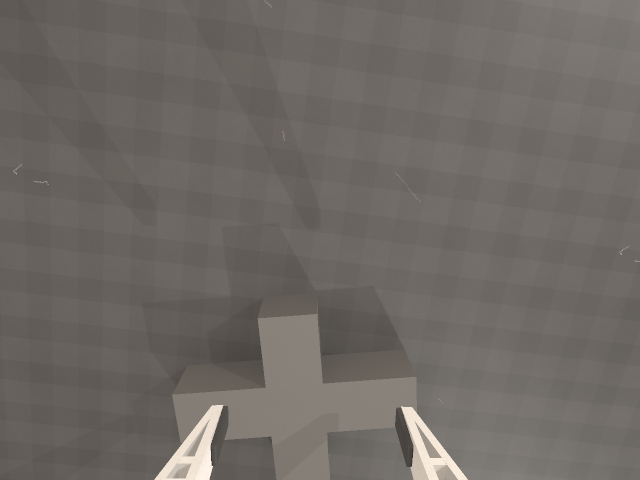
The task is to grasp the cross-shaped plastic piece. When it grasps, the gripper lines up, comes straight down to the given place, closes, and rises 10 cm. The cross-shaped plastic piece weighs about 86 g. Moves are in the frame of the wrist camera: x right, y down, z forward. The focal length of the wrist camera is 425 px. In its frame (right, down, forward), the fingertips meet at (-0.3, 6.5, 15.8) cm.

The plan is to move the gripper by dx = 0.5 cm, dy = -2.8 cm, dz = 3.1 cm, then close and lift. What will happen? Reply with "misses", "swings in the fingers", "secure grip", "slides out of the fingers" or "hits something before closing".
secure grip

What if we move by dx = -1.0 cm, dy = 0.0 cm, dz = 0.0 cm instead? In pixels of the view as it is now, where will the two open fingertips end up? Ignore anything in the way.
(200, 415) and (367, 416)
